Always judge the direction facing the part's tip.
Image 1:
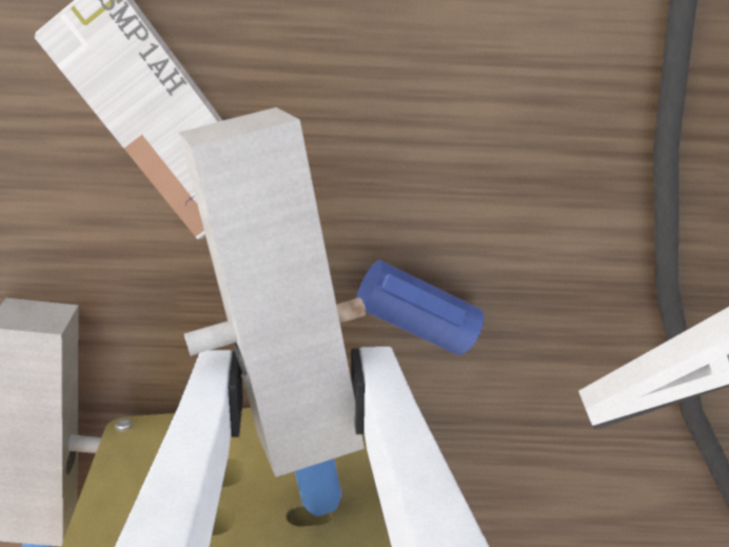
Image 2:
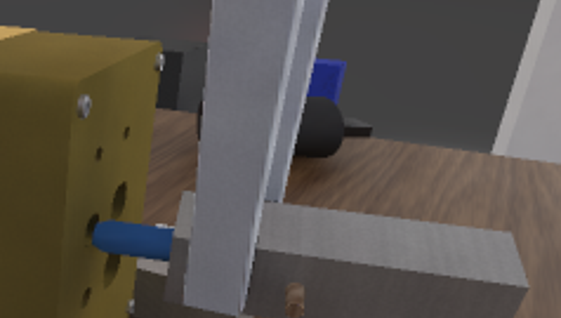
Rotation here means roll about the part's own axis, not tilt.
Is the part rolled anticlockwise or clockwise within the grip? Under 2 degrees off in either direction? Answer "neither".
clockwise
